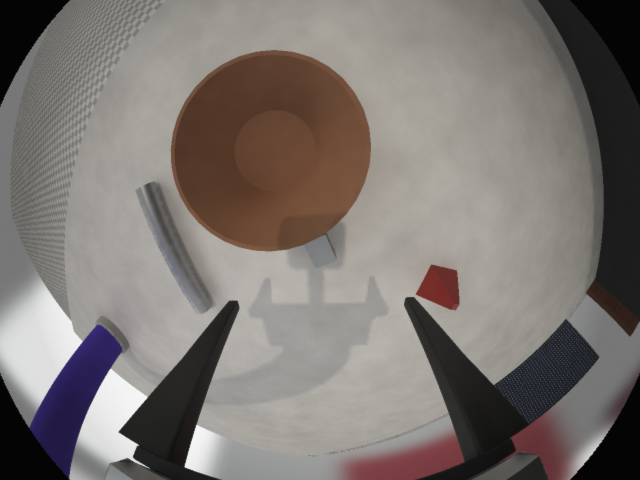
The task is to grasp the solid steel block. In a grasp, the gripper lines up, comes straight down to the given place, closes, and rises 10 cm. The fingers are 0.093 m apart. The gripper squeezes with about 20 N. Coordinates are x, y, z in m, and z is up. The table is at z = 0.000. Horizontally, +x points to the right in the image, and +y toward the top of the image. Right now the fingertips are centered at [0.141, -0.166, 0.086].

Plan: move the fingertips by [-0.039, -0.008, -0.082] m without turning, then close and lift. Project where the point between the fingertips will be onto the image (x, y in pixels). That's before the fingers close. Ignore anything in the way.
[277, 251]

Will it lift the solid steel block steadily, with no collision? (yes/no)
no
